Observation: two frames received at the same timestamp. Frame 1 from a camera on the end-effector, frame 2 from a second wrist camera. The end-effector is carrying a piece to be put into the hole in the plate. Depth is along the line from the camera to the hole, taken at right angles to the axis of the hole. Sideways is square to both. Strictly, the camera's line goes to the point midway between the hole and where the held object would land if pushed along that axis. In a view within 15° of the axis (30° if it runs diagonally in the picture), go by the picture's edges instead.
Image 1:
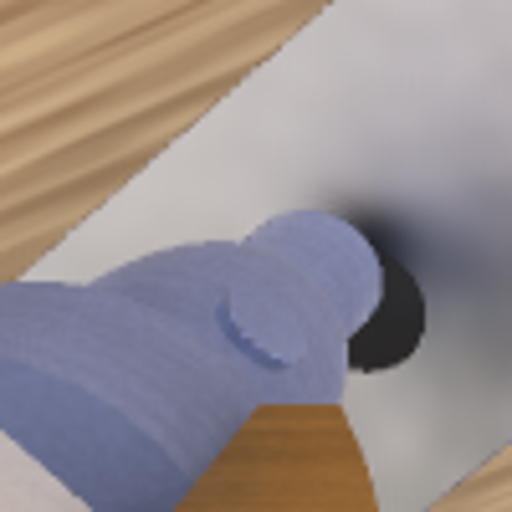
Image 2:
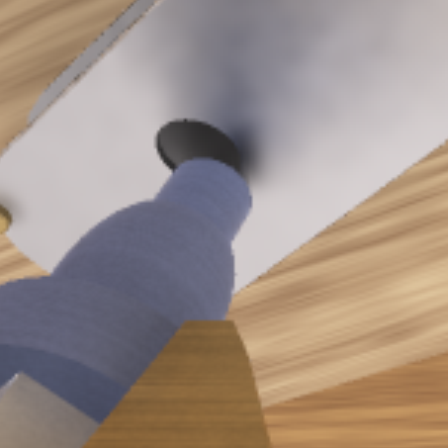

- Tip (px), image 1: (317, 270)
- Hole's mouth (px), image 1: (359, 308)
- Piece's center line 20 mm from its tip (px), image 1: (229, 351)
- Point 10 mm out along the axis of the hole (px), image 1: (317, 334)
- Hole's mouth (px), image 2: (198, 153)
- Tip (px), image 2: (212, 191)
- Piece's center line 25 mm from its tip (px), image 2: (151, 284)
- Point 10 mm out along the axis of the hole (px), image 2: (178, 193)
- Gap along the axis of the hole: 4 mm
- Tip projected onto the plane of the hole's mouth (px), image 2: (219, 176)
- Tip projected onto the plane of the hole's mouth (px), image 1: (333, 262)
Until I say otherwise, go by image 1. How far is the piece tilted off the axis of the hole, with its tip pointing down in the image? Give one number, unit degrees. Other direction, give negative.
-7
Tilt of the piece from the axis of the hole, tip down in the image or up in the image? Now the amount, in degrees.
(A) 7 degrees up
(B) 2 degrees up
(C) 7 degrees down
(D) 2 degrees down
A
